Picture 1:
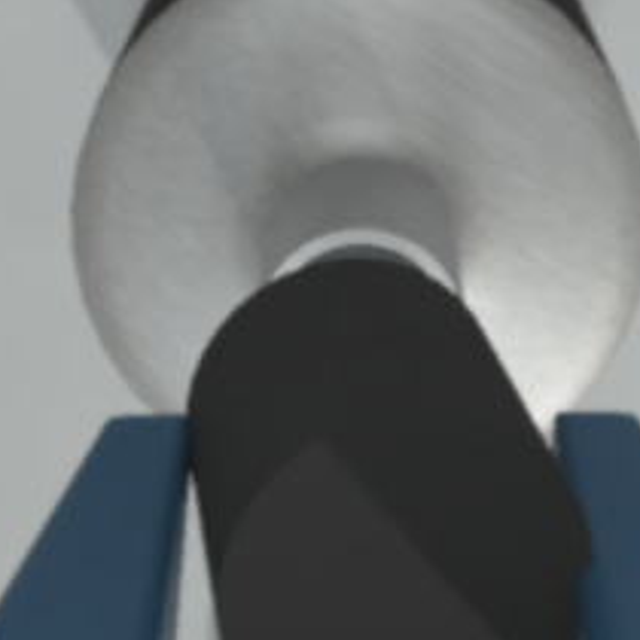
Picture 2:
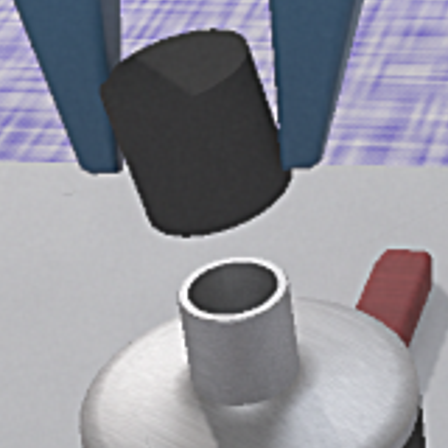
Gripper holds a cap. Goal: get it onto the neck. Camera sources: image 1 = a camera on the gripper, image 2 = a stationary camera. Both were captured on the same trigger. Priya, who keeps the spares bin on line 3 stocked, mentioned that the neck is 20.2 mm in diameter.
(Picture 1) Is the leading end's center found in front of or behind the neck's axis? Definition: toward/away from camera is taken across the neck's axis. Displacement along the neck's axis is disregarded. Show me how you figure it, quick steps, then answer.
Picture 1: leading end at (344, 408), neck at (360, 327)
Picture 2: leading end at (220, 194), neck at (233, 287)
Let g be the gap along the axis, d the offset away from picture 1's camera, and s the offset to the right in picture 1
s ≈ -1.3 mm
In picture 1 it looks 6.4 mm out along the axis: 0.43 g + 0.9 d + 0.01 s = 6.4
In picture 2 it looks 16.3 mm out along the axis: 0.83 g + 0.54 d + 0.16 s = 16.3
Solving: g = 22.1 mm, d = -3.4 mm
Answer: In front
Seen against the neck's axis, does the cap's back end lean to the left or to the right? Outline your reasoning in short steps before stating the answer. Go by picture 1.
Leading end at (344, 408)
20 mm back along its center line: (392, 545)
If it were straight, that would be at (340, 548)
The difference has a component of 52.0 px to the right
At about 14.15 px/mm, that's 52.0 / 14.15 = 3.7 mm
Its back end leans asin(3.7 / 20) = 11° that way, so its leading end points to the left
Answer: Right
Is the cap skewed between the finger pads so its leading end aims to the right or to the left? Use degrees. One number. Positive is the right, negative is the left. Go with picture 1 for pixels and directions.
-11
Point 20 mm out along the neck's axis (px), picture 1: (359, 434)
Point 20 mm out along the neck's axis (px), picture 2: (218, 194)
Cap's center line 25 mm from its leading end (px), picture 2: (174, 70)
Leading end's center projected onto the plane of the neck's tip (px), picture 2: (236, 299)
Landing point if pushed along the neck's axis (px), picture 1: (347, 292)
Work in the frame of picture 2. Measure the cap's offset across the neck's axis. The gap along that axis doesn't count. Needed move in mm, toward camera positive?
-3.6 mm
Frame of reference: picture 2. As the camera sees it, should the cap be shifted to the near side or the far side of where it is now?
the far side
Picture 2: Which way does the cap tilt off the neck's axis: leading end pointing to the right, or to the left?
Right
